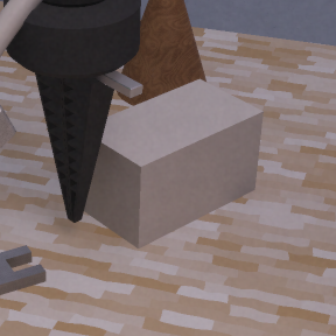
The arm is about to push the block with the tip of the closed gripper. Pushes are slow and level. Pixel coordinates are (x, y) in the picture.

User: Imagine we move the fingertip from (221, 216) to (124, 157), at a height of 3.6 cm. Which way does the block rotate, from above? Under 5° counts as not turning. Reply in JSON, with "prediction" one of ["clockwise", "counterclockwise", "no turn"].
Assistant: {"prediction": "clockwise"}
